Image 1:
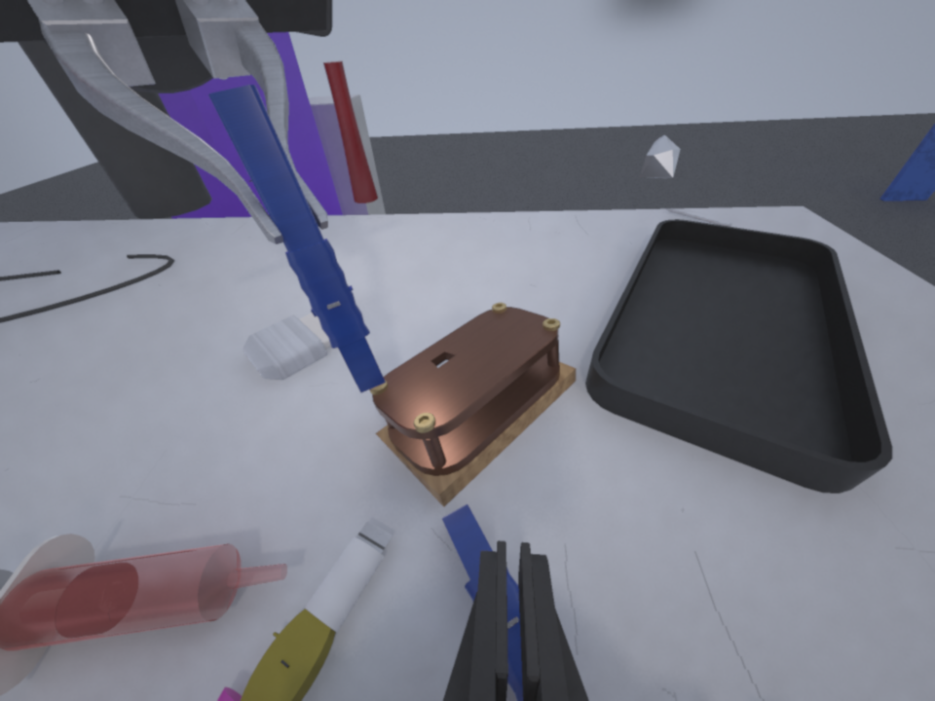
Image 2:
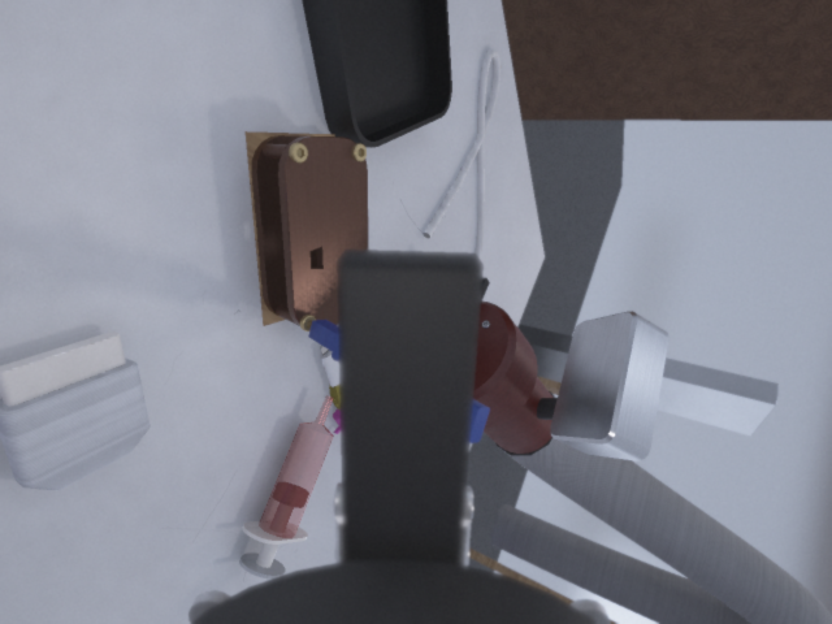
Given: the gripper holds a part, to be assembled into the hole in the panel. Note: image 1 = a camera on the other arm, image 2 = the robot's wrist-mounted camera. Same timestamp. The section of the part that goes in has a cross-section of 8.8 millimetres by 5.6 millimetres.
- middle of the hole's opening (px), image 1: (442, 358)
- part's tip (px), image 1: (372, 384)
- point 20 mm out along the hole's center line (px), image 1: (429, 312)
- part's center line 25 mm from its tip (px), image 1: (341, 319)
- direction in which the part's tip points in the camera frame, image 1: [0.25, 0.84, 0.48]
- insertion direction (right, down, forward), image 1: [0.18, 0.81, 0.56]
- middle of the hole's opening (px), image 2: (316, 258)
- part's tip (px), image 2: (316, 329)
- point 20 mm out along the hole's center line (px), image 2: (350, 269)
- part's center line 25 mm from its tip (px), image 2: (352, 350)
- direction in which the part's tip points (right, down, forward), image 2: [-0.66, -0.26, 0.70]
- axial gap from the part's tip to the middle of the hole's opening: 4 mm
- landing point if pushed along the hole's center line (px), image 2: (310, 326)
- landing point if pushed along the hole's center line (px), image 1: (376, 393)
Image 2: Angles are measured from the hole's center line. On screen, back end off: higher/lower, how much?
Lower, 2.7°
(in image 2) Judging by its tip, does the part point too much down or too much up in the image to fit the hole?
up
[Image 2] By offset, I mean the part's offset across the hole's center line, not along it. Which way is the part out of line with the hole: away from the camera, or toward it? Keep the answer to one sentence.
It is out of line away from the camera.
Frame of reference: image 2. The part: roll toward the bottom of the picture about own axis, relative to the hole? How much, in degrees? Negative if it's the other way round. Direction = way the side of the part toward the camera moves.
-20.1
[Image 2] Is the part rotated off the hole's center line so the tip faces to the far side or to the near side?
far side
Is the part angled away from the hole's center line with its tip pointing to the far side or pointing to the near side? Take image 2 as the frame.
far side
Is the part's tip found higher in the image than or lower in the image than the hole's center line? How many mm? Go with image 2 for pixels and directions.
25 mm lower
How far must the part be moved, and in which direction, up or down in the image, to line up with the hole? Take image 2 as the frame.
25 mm up
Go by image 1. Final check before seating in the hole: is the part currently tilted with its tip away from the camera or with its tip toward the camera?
It is tilted with its tip 5.9° toward the camera.
